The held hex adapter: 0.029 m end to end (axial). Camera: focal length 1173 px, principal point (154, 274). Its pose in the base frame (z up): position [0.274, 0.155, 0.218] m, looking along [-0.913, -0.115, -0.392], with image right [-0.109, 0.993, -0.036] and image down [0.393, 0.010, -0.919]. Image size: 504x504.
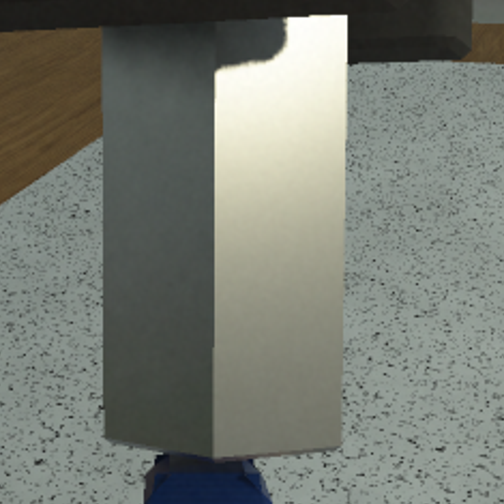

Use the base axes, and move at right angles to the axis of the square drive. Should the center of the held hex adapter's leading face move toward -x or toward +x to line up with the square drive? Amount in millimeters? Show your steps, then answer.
Move to the right ≈ -1.1 mm, along [-0.06, 1.00, -0.02]
Move away from the viewer ≈ -1.5 mm, along [-0.95, -0.06, -0.31]
x: -1.1 × -0.06 + -1.5 × -0.95 = 1.5 mm
So: 1.5 mm +x

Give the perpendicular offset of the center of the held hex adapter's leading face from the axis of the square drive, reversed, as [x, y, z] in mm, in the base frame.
[1.5, -1.0, 0.5]

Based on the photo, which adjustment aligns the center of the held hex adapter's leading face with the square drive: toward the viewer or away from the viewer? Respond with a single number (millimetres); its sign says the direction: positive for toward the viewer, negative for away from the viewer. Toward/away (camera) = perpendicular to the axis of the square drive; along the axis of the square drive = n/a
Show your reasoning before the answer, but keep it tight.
Leading end at (227, 432), square drive at (205, 463)
Gap along the axis ≈ 1.3 mm
Pushed straight on, it lands at (227, 456)
Its miss has a component of 7.2 px away from the viewer
Scale that way ≈ 4.63 px/mm
Offset = 7.2 / 4.63 = 1.6 mm
So: 1.6

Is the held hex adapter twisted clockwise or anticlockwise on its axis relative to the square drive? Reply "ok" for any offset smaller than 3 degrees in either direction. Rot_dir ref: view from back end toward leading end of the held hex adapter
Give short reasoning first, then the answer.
Across its leading end, its midline runs from (116, 429) to (341, 436)
Matched to the square drive, that would run from (114, 432) to (340, 432)
So it's rolled about 9° clockwise
So: clockwise

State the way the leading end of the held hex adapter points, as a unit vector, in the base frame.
[0.32, 0.00, -0.95]
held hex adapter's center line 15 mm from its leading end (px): (228, 146)
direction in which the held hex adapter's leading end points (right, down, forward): [0.00, 1.00, 0.08]
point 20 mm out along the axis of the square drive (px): (207, 70)
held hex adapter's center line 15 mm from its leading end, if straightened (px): (228, 146)
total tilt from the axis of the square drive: 0 degrees
